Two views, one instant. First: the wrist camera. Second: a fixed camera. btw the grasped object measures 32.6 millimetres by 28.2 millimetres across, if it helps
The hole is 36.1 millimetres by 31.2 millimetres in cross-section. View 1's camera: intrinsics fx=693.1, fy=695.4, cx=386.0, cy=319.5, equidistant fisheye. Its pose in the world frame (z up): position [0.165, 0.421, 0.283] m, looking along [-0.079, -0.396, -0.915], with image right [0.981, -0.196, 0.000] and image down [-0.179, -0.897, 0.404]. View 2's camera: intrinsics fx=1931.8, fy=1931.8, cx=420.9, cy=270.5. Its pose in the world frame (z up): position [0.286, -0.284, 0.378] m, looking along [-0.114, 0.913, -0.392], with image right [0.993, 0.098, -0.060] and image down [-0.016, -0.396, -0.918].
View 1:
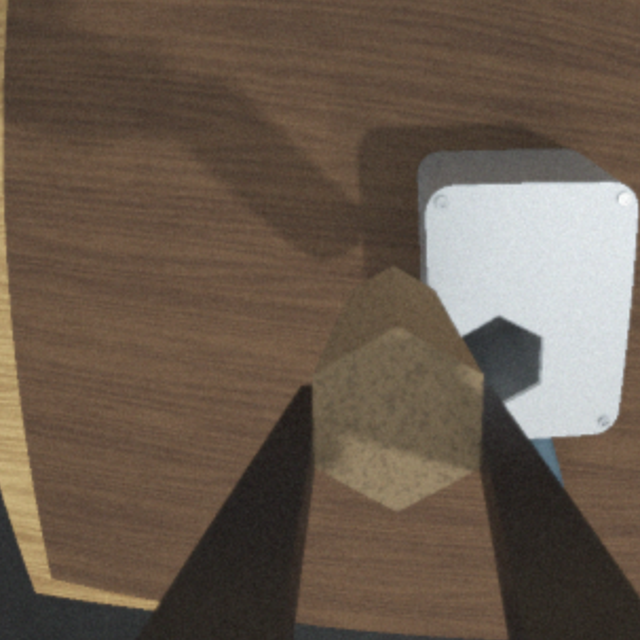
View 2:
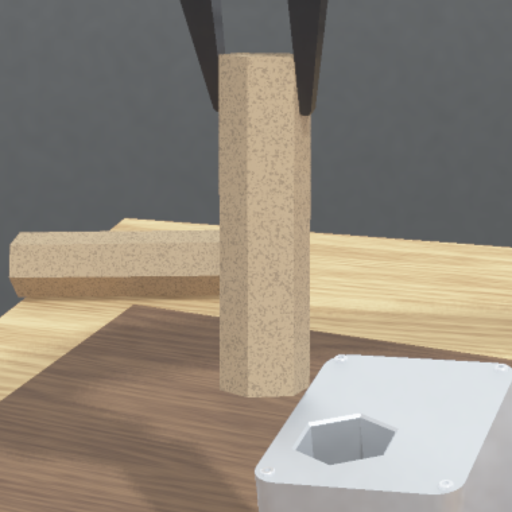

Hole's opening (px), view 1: (497, 363)
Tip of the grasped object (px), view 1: (393, 314)
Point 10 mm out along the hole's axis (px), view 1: (501, 376)
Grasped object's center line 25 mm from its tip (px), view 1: (393, 326)
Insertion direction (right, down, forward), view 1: [0.00, -0.40, 0.91]
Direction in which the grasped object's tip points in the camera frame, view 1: [0.00, -0.16, 0.99]
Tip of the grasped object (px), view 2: (264, 388)
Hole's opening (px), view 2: (345, 438)
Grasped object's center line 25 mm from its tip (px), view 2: (264, 320)
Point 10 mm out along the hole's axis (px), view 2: (343, 412)
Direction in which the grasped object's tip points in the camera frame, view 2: [-0.01, 0.99, 0.16]
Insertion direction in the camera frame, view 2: [0.06, 0.92, 0.39]
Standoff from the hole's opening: 5.5 mm
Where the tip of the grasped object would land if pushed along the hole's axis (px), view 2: (266, 401)
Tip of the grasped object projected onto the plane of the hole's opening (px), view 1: (392, 307)

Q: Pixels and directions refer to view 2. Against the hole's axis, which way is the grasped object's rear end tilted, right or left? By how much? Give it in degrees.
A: 5° right

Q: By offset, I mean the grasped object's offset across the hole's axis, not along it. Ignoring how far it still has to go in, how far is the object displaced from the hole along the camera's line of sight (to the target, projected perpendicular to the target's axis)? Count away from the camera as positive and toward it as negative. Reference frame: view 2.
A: +34.4 mm

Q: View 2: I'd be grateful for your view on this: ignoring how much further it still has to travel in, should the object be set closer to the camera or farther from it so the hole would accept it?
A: closer

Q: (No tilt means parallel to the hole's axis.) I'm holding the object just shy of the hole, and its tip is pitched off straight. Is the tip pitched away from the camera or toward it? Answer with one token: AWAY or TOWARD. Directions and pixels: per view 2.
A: TOWARD

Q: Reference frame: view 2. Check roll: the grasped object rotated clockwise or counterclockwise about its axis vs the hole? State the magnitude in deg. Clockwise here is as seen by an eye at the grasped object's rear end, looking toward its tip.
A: 3° clockwise

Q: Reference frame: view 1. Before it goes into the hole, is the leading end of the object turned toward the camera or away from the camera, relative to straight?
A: away

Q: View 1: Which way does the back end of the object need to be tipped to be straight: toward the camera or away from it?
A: The back end needs to be tipped away from the camera.
